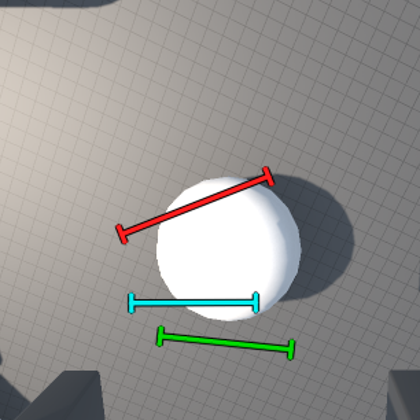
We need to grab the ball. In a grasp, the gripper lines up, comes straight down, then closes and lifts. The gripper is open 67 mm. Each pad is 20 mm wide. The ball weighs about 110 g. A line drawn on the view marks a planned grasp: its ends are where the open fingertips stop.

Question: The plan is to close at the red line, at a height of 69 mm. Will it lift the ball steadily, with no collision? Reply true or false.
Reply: false
